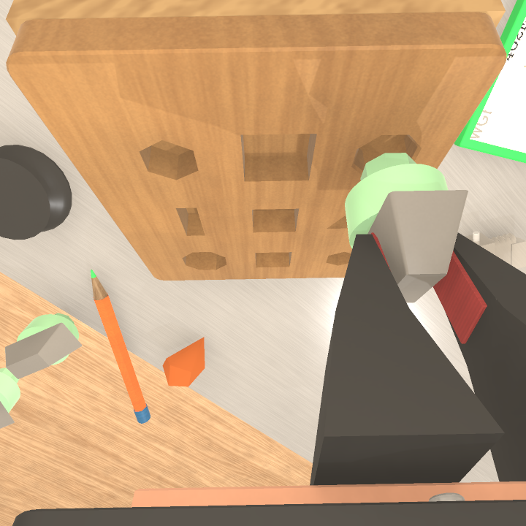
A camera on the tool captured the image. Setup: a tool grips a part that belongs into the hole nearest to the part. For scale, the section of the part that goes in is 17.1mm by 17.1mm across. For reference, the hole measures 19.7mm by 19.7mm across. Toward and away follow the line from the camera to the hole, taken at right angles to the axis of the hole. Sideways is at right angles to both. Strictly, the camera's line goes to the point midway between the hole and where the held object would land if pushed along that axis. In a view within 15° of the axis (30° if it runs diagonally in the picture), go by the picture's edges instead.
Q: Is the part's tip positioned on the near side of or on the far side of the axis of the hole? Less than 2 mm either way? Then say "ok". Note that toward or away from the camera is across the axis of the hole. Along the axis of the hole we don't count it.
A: ok
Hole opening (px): [385, 157]
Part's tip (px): [387, 169]
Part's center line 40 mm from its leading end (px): [408, 278]
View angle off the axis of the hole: 52°
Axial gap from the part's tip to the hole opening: 5 mm
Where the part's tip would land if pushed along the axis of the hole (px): [385, 157]
